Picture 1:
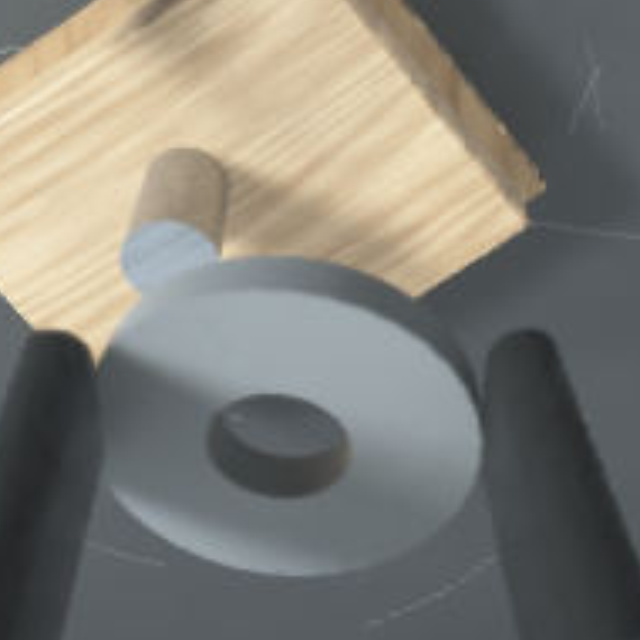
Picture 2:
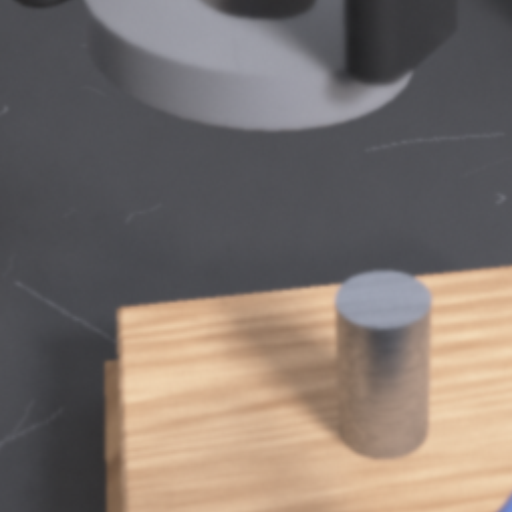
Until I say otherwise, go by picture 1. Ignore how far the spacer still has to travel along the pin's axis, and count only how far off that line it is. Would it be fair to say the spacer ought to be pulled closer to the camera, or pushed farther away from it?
pushed
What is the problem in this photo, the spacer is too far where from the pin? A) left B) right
B
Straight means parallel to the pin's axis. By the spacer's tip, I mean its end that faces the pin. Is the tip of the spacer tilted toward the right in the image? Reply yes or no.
yes
